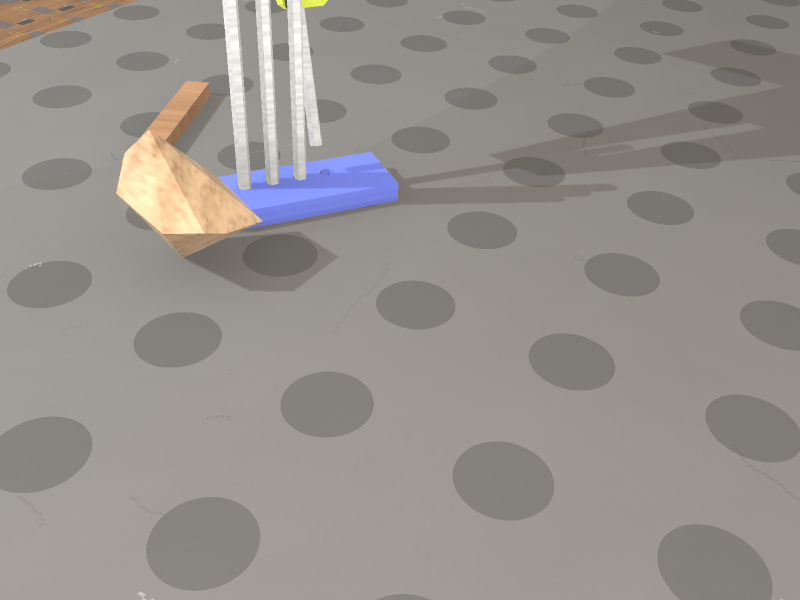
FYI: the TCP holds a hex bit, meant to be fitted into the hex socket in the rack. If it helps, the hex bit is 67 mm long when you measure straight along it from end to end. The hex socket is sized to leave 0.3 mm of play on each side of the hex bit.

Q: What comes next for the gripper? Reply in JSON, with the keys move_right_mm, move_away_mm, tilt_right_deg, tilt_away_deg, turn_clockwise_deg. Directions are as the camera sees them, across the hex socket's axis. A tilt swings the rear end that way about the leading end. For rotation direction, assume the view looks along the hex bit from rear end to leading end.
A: {"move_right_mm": 3.0, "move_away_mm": -0.9, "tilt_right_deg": 7, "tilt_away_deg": -17, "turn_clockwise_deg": 6}
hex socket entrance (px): (326, 172)
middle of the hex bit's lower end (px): (316, 145)
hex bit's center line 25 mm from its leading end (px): (304, 58)
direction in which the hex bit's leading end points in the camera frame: [0.10, 0.93, 0.36]
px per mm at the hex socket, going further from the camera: 1.6
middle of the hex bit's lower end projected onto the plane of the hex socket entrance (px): (316, 170)
